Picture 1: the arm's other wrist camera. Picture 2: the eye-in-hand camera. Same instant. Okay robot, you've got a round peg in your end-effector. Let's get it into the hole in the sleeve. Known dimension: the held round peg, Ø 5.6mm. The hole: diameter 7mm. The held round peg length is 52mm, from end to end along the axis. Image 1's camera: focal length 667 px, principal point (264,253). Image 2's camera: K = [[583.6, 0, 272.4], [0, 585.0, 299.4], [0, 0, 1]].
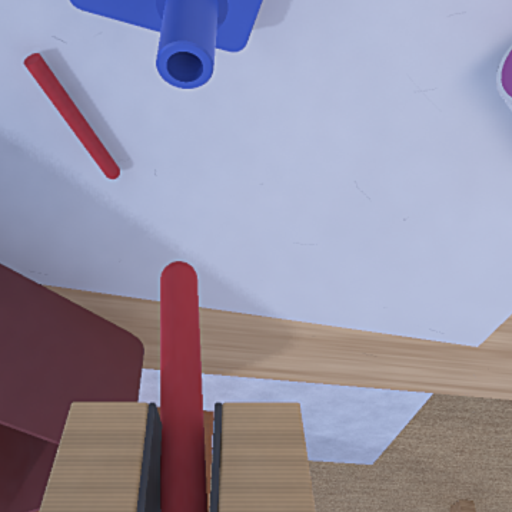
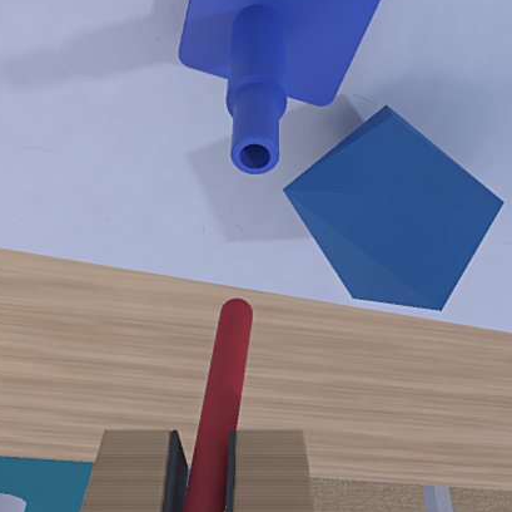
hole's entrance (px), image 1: (184,67)
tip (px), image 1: (178,264)
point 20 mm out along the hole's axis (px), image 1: (176,140)
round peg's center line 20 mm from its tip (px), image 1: (181,383)
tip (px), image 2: (238,301)
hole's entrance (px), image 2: (255,156)
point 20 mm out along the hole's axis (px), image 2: (253,220)
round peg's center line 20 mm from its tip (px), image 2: (221,405)
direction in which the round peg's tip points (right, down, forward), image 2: [0.10, -0.78, 0.61]
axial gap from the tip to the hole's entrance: 43.7 mm
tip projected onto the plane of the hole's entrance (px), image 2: (245,142)
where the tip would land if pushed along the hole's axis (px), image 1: (196,83)
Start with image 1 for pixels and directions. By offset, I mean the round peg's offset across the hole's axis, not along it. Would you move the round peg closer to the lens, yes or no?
Yes
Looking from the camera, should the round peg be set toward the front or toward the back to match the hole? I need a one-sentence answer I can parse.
It should be set toward the front.
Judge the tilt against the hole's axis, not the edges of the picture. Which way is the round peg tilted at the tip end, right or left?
Left
